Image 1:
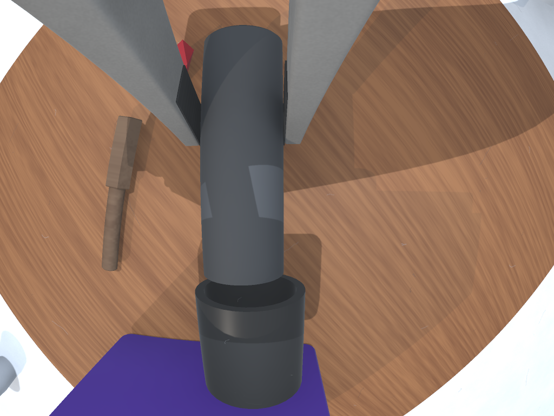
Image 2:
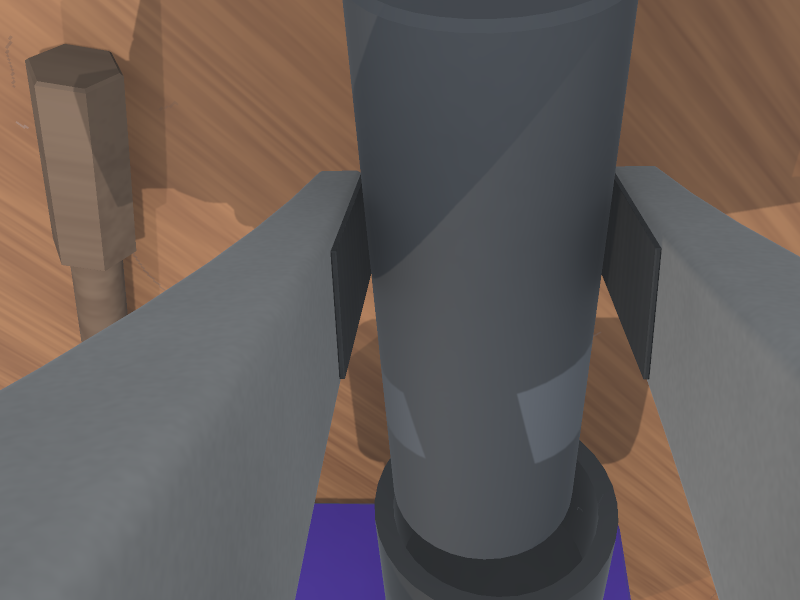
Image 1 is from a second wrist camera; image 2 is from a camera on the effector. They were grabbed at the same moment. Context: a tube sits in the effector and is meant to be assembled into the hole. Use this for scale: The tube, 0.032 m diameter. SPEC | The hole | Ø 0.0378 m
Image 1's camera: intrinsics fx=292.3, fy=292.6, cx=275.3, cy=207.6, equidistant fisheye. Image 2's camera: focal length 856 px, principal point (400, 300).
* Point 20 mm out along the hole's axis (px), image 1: (248, 240)
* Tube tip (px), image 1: (243, 271)
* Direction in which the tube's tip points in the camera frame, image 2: [0.06, 0.74, 0.67]
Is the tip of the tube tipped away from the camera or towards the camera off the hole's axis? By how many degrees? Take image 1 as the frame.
0°
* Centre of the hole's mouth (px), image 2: (494, 502)
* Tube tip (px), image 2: (482, 479)
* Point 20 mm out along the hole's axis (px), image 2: (497, 434)
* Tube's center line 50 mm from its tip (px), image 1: (241, 144)
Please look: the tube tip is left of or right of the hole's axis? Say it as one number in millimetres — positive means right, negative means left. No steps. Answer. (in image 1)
-2.4
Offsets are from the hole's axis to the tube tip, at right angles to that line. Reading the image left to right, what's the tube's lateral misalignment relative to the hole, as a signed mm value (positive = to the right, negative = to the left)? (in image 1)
-2.4 mm
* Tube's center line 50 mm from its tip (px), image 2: (484, 268)
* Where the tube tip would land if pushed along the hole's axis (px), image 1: (244, 288)
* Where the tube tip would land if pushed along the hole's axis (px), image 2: (481, 502)
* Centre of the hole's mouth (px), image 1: (250, 288)
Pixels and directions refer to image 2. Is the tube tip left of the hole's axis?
Yes
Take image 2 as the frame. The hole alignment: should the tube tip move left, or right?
Right
